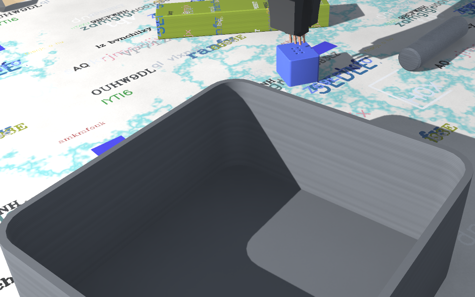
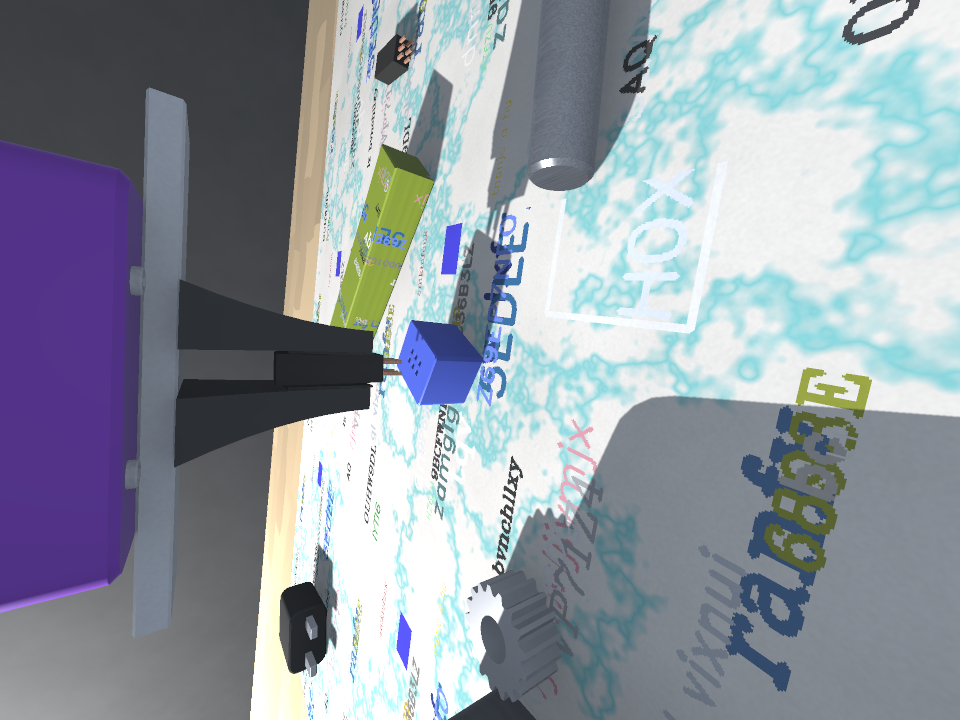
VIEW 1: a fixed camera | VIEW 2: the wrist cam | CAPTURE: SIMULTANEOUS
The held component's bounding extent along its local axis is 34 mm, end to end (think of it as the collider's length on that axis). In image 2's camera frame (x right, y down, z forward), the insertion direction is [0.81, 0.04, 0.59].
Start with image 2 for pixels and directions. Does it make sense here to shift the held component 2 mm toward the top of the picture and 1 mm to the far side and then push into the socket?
Not yet. Swing the held component's back end 5.0 degrees to the near side, pivoting on its tip. Twist it 29.8 degrees clockwise, as seen from its back end. Then make that move, and slide it straight in.
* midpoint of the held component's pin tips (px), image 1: [297, 42]
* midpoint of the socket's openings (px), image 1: [297, 50]
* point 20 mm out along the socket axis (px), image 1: [298, 18]
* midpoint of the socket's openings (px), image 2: [414, 361]
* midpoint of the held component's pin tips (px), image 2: [397, 366]
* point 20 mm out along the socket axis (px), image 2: [351, 359]
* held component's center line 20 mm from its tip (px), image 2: [329, 367]
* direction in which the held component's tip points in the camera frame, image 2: [0.85, 0.01, 0.52]
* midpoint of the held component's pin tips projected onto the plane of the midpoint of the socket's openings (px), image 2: [415, 366]
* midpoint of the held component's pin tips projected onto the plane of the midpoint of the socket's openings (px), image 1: [297, 51]
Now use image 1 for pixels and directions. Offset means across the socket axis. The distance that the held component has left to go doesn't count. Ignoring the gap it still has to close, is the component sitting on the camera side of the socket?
Yes
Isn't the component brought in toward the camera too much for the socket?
Yes
